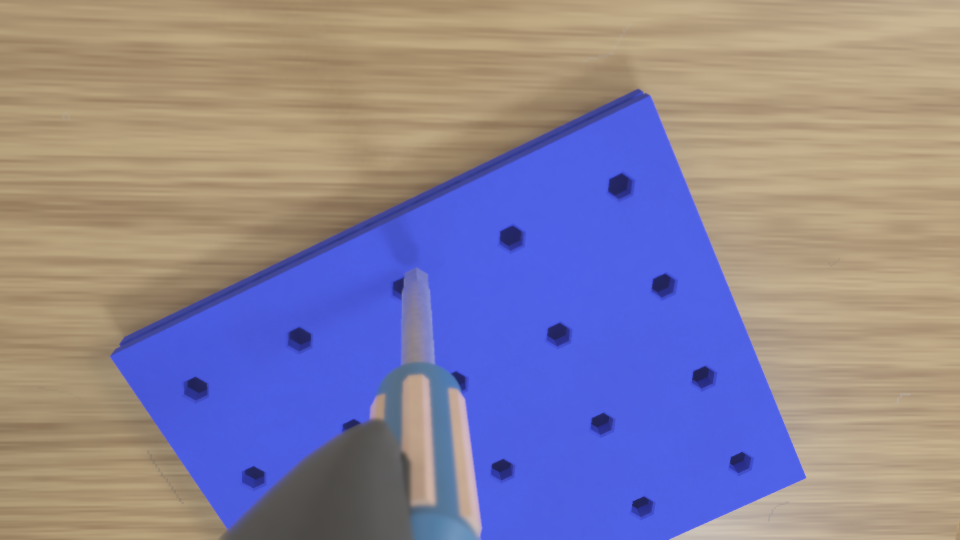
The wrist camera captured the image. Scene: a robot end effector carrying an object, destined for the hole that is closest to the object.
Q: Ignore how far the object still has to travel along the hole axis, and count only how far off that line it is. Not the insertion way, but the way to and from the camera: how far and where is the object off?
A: 4.7 mm too close to the camera
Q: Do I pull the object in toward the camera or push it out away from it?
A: Push it out away from the camera, 4.7 mm.
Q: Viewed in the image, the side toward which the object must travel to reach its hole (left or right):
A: Left
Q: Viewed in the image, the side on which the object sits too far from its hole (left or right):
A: Right
